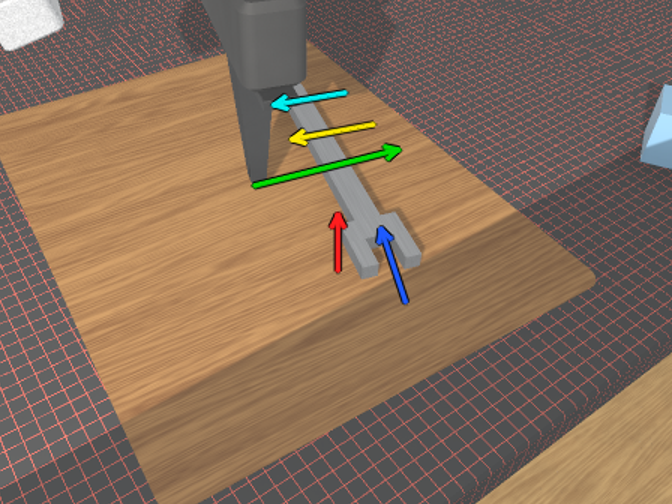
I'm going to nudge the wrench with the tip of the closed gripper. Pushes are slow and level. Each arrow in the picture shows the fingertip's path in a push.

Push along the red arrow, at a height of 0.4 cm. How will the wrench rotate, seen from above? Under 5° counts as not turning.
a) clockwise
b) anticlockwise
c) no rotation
c
